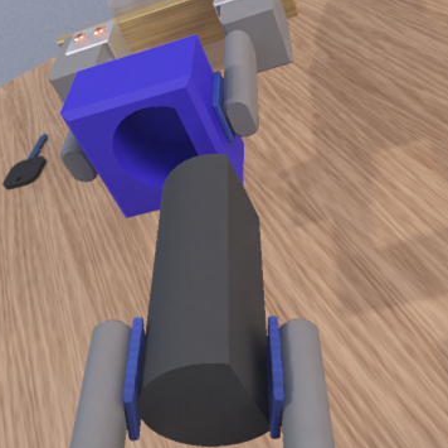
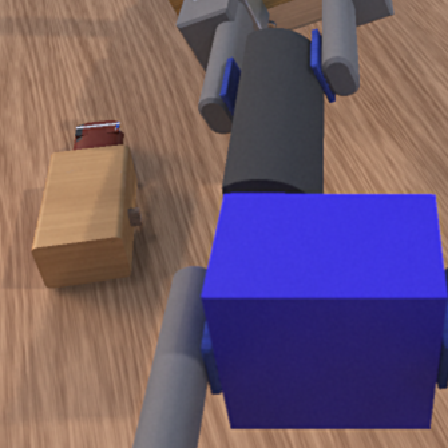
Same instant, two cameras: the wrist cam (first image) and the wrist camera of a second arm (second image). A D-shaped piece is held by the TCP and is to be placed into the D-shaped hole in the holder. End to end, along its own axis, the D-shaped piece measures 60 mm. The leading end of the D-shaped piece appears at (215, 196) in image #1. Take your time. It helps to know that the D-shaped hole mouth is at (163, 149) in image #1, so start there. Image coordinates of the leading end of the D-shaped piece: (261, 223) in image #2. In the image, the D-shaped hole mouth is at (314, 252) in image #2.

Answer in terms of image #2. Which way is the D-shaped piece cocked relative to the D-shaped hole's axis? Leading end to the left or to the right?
right
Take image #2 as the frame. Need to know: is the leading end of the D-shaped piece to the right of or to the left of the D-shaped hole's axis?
left
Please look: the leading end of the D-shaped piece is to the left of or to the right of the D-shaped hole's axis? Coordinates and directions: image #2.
left
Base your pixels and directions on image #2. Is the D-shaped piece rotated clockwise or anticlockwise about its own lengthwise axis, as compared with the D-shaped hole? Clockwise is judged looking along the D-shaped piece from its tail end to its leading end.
anticlockwise
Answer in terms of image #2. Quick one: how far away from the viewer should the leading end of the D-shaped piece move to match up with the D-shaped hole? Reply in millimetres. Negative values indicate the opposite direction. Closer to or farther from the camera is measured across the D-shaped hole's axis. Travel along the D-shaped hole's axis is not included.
-10
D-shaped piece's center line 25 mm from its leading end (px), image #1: (214, 267)
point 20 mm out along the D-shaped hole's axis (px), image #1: (155, 197)
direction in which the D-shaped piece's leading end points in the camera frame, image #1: [-0.02, -0.60, 0.80]
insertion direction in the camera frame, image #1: [0.02, -0.62, 0.79]
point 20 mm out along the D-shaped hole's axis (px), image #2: (319, 181)
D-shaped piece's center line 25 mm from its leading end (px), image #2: (268, 148)
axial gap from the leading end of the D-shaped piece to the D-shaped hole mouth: 15 mm
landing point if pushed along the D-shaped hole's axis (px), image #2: (252, 279)
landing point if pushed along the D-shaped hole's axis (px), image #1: (218, 160)
